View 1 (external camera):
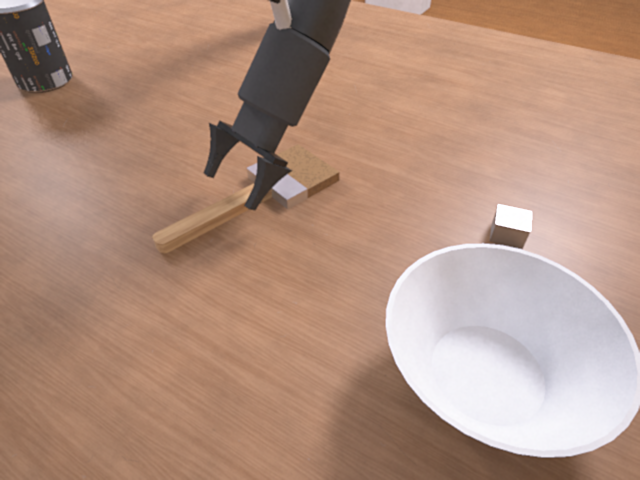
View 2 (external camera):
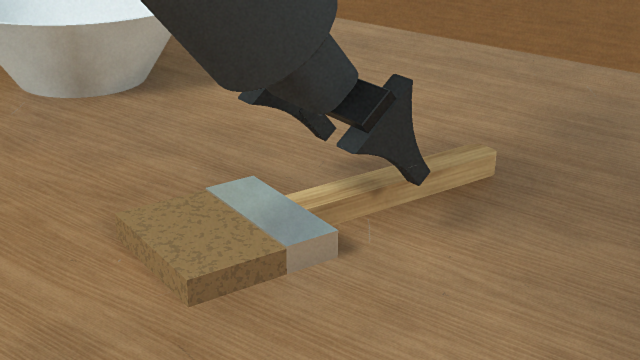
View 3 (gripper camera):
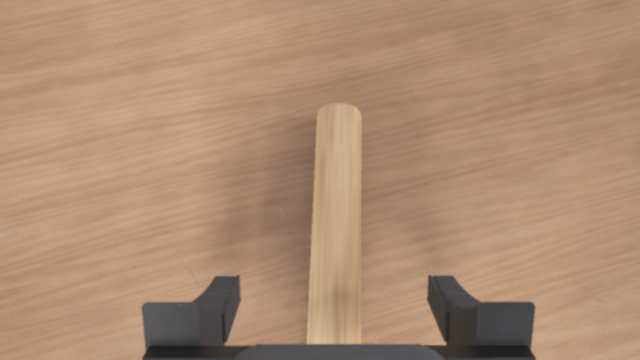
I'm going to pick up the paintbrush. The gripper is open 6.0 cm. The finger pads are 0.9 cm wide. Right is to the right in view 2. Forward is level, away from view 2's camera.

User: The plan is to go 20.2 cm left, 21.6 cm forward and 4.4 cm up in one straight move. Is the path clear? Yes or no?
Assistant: No
